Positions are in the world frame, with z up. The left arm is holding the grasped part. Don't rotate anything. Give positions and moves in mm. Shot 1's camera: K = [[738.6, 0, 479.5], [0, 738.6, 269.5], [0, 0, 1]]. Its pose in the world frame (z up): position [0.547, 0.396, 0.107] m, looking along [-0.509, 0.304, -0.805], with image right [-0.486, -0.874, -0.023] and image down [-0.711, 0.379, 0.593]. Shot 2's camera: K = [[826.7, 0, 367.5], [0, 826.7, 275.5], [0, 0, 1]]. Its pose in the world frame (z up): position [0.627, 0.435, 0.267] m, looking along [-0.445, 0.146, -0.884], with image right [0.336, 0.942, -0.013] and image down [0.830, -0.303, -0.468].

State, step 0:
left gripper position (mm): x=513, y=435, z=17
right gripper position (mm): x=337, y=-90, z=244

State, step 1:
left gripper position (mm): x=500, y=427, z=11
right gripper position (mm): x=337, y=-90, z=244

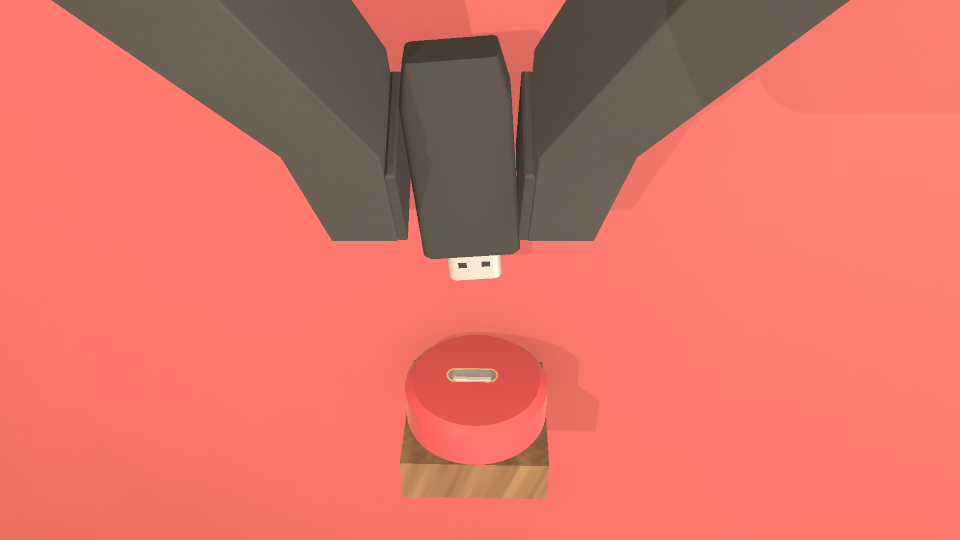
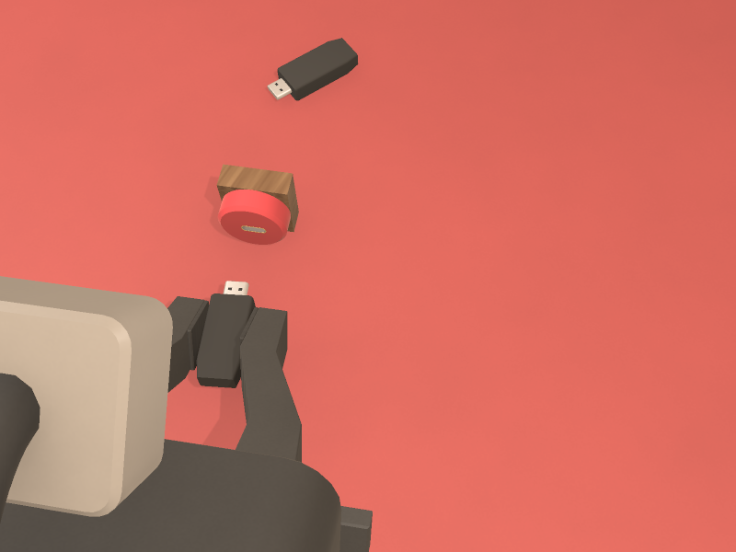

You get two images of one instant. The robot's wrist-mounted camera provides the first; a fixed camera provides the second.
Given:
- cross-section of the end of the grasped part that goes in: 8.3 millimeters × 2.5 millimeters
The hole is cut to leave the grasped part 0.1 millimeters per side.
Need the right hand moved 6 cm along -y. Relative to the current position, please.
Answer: x=0, y=-60, z=0
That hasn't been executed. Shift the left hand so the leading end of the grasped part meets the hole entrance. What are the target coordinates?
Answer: x=481, y=438, z=11
